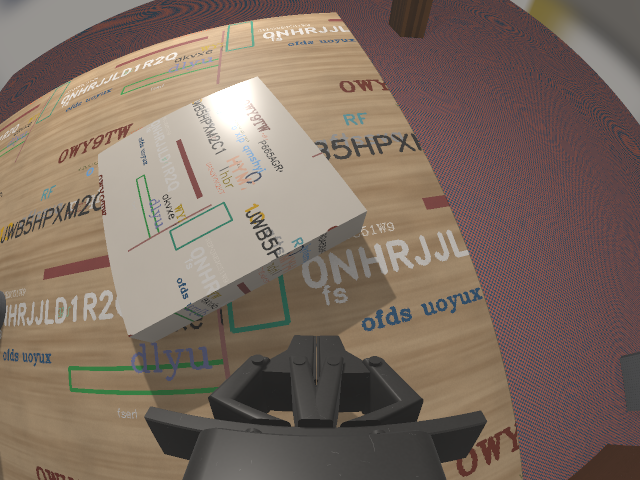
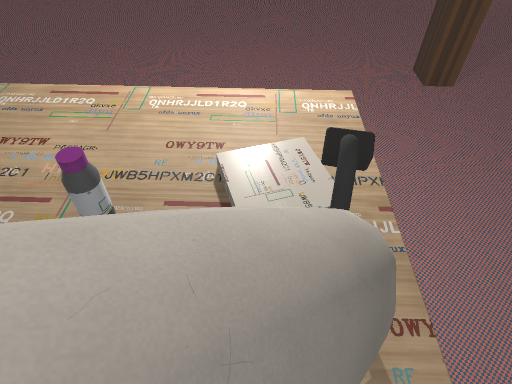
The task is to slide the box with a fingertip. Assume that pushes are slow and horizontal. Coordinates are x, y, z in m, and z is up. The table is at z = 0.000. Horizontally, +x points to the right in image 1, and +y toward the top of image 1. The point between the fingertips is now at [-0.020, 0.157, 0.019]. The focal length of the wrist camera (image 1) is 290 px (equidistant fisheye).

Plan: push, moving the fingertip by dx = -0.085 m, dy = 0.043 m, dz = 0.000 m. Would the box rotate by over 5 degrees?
Yes.

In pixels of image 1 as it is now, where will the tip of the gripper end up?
[156, 261]

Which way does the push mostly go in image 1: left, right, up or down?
left
